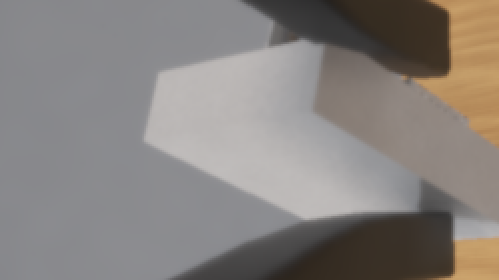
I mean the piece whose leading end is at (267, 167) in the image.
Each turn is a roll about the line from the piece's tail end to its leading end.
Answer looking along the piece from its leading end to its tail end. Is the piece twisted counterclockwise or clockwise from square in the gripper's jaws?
counterclockwise
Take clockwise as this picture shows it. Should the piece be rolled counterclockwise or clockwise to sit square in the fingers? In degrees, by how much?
19° counterclockwise
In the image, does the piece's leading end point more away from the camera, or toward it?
away
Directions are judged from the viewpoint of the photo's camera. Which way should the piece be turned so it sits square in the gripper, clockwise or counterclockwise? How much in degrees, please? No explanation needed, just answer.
19° counterclockwise
